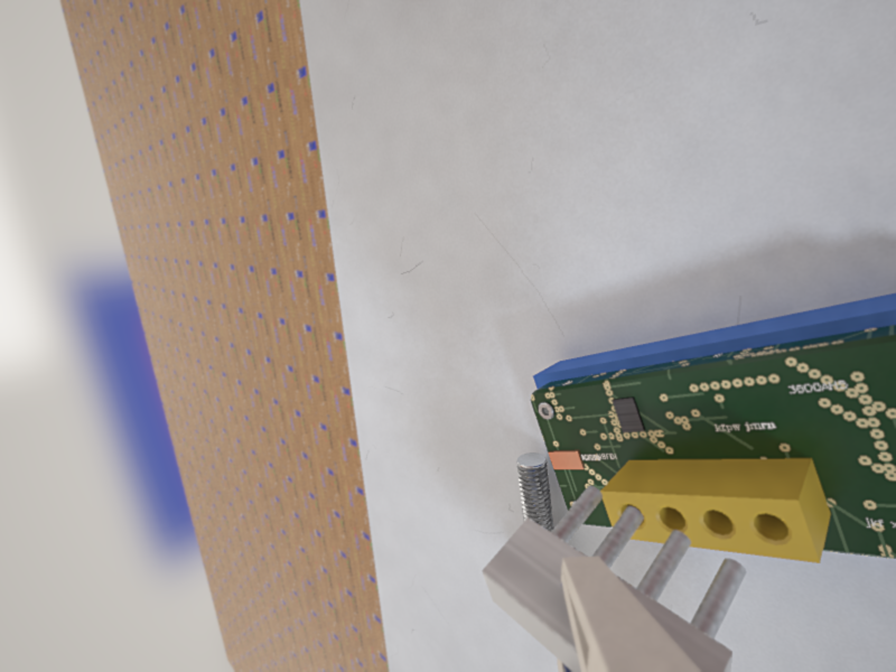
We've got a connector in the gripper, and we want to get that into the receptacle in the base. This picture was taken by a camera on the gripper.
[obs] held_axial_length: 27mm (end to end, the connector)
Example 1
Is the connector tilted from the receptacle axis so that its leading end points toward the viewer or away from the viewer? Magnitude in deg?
19° toward

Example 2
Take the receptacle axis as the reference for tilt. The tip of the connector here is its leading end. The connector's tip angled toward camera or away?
toward

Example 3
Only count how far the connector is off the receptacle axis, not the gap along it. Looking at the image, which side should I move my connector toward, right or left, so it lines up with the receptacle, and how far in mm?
Right, 4.2 mm

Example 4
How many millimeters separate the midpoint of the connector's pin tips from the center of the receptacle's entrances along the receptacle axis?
8.5 mm

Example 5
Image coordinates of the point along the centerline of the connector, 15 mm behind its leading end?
[612, 593]

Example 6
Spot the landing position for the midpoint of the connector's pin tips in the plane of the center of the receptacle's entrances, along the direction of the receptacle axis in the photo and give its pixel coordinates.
[674, 500]

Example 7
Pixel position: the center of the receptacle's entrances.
[693, 521]

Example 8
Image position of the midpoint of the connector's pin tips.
[657, 525]

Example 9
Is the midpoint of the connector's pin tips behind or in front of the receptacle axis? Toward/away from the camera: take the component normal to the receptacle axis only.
in front

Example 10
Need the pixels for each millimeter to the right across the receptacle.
6.7

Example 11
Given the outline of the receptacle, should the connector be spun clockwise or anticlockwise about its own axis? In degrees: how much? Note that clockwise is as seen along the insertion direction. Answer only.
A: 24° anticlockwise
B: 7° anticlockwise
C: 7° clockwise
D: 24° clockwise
A

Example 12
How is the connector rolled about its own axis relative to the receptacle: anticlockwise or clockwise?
clockwise
